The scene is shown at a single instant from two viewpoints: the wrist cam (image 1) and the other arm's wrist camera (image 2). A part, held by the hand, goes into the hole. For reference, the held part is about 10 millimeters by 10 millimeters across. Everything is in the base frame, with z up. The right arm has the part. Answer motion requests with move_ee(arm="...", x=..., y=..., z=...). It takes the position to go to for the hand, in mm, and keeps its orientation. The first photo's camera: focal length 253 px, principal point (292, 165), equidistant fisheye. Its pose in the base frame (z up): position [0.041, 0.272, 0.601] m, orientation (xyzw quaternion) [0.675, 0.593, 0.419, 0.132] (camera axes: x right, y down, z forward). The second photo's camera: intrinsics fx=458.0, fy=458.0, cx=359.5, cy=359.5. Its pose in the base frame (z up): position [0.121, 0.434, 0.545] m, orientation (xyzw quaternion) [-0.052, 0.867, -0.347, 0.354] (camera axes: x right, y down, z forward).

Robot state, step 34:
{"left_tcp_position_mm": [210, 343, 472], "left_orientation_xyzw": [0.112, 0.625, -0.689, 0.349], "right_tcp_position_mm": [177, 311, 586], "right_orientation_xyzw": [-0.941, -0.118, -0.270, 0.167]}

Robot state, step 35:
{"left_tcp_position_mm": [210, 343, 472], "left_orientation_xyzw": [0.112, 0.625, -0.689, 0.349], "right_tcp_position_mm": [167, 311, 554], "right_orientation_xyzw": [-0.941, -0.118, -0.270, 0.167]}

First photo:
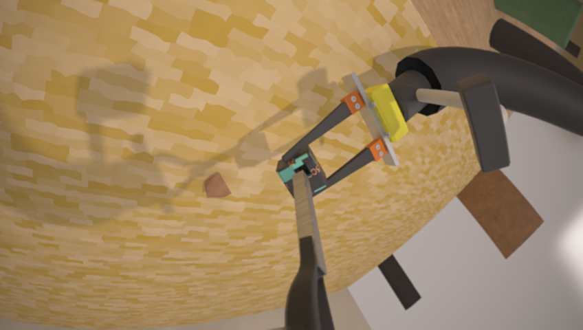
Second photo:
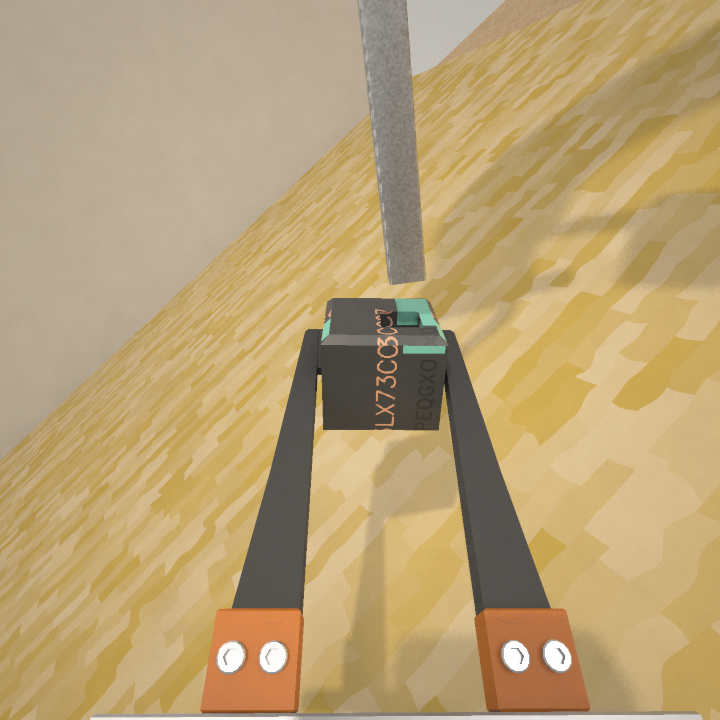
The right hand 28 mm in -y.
move_ee(arm="right", x=167, y=283, z=554)
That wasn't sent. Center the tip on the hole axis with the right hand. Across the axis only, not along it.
move_ee(arm="right", x=167, y=312, z=555)
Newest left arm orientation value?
[0.112, 0.625, -0.689, 0.349]
